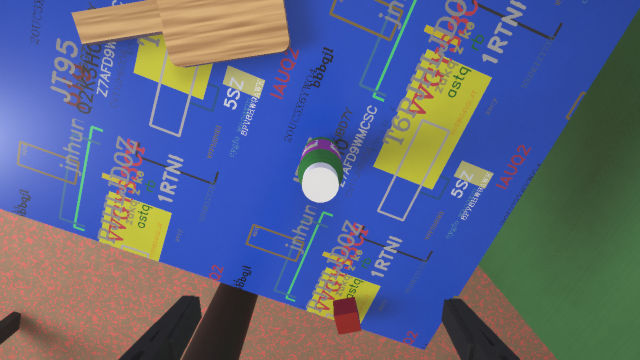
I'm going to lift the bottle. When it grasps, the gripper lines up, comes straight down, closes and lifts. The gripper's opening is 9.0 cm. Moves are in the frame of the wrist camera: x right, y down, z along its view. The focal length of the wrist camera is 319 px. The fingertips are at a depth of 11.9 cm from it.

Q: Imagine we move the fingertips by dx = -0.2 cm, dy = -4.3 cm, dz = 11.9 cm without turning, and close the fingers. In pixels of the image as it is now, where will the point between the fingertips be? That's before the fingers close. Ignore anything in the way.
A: [317, 186]

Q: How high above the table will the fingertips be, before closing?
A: 10.4 cm

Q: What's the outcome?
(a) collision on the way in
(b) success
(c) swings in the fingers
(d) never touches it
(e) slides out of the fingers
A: d

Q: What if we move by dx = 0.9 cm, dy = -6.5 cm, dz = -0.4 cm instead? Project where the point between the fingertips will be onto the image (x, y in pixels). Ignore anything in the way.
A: [345, 131]

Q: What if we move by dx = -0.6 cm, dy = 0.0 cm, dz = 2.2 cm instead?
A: [308, 287]

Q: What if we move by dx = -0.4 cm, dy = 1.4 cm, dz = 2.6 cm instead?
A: [313, 316]

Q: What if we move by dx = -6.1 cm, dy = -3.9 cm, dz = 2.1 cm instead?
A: [181, 198]

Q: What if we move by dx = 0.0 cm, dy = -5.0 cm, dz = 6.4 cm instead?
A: [320, 175]

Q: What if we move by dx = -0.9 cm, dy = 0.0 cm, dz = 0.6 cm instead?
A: [298, 301]

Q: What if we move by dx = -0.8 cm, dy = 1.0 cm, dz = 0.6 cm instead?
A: [301, 326]
